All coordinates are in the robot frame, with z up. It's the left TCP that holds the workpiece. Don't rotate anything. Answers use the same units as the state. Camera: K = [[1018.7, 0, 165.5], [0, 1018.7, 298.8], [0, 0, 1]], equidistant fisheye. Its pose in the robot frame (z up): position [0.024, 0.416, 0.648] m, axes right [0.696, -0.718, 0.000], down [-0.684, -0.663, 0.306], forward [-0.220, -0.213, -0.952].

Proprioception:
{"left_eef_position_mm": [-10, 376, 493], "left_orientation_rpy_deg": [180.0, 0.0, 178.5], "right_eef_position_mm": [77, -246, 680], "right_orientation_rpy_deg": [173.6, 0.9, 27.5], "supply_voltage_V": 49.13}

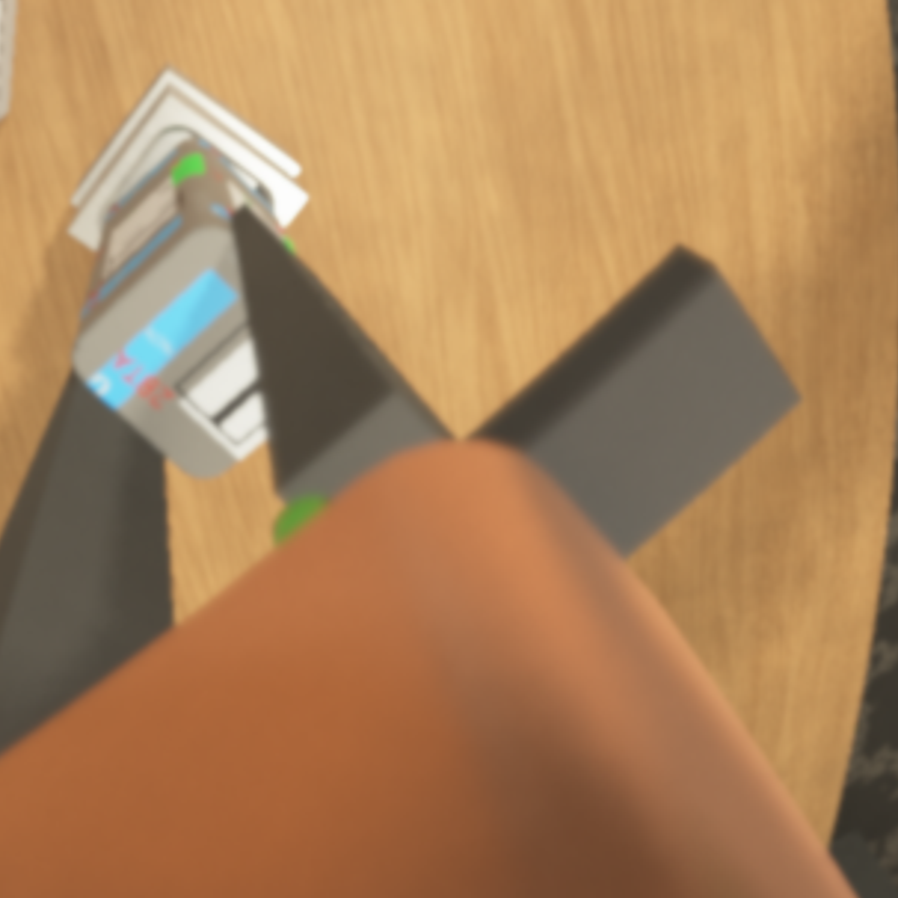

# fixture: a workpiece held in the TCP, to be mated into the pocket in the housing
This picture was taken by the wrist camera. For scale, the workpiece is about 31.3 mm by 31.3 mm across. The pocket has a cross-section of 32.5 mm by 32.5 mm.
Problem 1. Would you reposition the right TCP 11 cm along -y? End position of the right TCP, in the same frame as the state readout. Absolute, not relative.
[77, -356, 680]

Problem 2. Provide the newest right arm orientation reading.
[173.6, 0.9, 27.5]

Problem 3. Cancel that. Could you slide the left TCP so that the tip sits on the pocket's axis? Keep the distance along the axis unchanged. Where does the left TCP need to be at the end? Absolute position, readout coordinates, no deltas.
[-13, 375, 493]
